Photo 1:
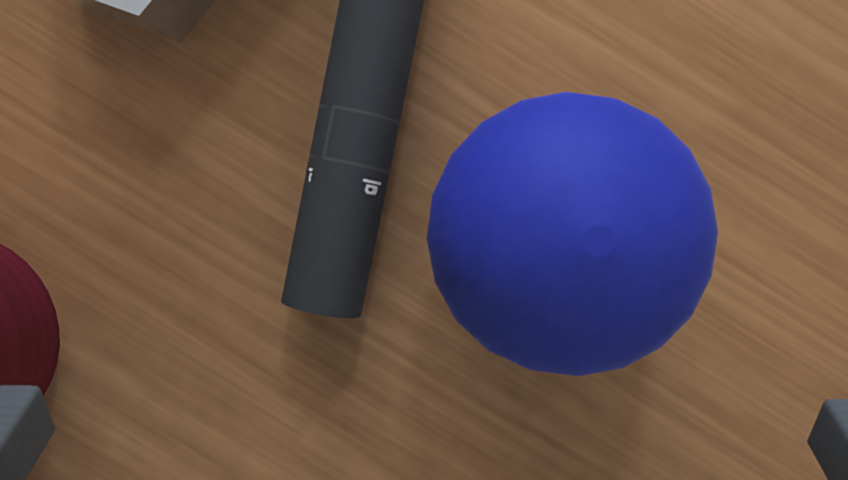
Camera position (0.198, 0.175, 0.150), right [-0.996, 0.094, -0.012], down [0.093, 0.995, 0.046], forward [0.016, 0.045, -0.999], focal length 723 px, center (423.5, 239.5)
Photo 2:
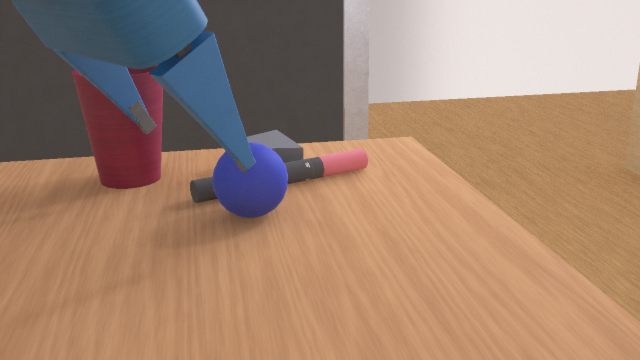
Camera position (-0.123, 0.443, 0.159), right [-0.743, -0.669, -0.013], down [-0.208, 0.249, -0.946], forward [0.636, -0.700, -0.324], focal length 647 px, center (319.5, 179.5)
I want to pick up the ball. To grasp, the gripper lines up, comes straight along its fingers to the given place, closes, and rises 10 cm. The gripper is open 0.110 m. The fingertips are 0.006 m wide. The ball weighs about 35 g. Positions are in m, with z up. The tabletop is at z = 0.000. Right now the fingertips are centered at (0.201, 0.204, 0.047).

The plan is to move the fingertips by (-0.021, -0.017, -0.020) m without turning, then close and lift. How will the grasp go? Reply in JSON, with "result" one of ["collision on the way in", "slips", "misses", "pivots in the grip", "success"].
{"result": "success"}

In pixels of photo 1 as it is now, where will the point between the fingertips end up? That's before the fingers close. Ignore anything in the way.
(544, 270)

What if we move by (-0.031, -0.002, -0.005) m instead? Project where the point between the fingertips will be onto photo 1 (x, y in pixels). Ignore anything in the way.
(633, 369)
